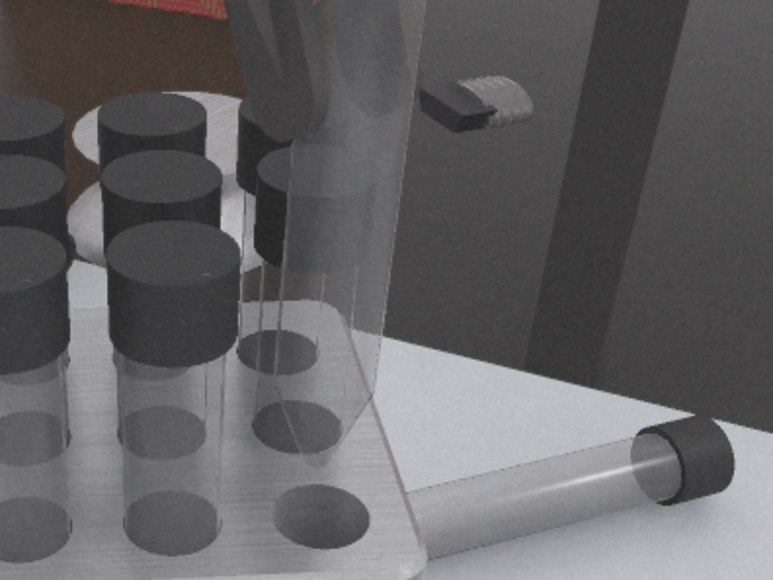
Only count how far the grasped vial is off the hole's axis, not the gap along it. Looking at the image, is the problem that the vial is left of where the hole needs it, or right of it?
It's left of it.

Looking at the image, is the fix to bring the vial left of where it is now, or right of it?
The fix is to bring it right.

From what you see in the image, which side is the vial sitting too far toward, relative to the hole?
The left

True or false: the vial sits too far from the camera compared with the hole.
True

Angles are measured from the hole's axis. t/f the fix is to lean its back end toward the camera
true

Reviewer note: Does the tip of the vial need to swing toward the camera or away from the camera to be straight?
The tip needs to swing 5° away from the camera.
